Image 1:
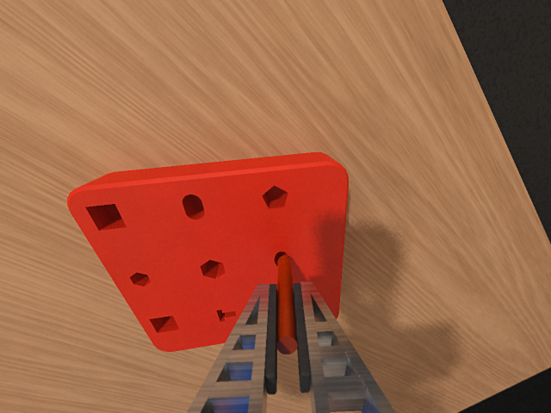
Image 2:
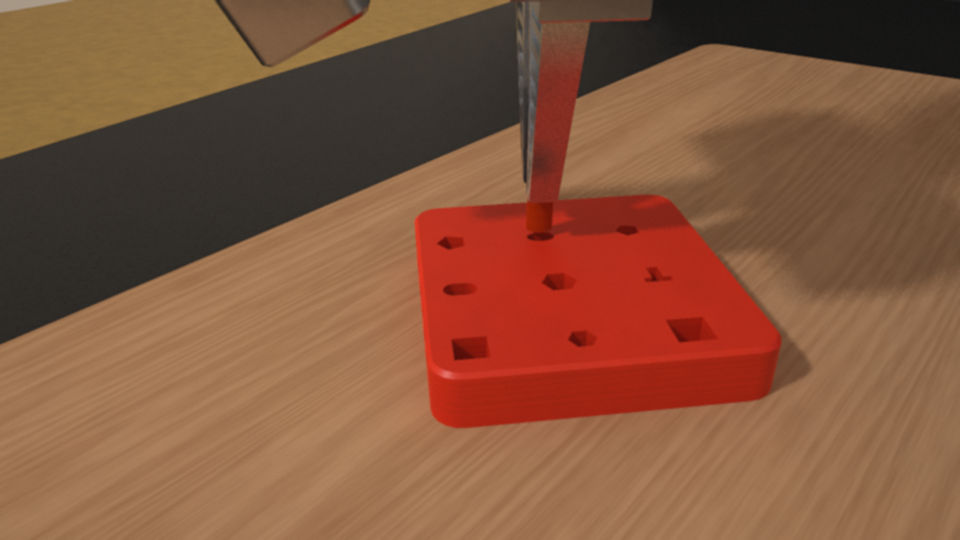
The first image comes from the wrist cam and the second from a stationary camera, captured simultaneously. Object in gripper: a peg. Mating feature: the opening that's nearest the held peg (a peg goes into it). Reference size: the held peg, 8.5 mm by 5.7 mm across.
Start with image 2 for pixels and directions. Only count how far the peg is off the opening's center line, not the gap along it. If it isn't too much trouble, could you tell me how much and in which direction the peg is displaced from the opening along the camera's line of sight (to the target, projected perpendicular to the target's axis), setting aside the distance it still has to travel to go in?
0.8 mm away from the camera
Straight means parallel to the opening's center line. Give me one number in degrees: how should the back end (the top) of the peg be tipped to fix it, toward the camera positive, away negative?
-5.4°
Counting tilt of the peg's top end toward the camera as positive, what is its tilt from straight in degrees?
5.4°
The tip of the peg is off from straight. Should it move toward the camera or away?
toward
